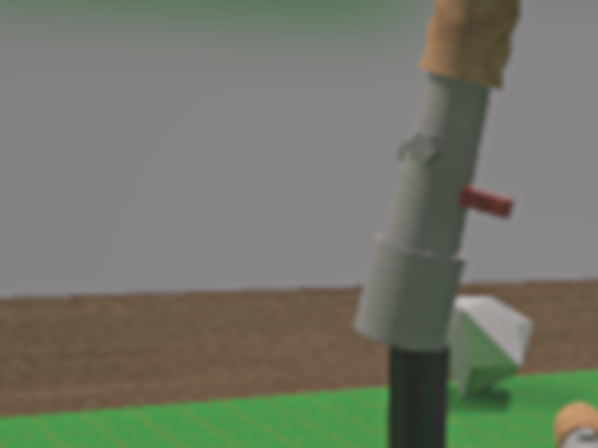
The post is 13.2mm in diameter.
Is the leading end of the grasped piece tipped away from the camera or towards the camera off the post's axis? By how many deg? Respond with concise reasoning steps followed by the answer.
If it were straight, the grasped piece would be seen about 80° from end-on
It's seen about 78° from end-on
Its tail end leans 80 - 78 = 2° towards the camera, so its leading end points away from the camera
=> away, 2°

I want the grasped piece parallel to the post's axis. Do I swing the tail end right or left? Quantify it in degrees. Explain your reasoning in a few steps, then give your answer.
Leading end at (399, 337)
50 mm back along its center line: (455, 99)
If it were straight, that would be at (407, 91)
The difference has a component of 48.5 px right
At about 5.02 px/mm, that's 48.5 / 5.02 = 9.7 mm
Its tail end leans asin(9.7 / 50) = 11° that way, so its leading end points left
=> left, 11°

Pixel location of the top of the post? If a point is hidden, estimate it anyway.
(420, 345)

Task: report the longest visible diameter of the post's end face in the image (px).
62 px

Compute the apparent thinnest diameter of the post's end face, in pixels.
11 px

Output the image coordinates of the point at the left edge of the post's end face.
(389, 344)

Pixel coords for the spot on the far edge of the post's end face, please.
(420, 340)

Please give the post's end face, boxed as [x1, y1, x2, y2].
[389, 340, 451, 351]

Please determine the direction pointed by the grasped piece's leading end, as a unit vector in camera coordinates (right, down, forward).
[-0.25, 0.94, 0.22]

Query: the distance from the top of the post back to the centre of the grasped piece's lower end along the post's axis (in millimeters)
2.2 mm

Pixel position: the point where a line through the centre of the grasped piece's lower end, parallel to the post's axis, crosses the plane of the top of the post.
(399, 347)

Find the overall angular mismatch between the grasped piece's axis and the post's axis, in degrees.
11°
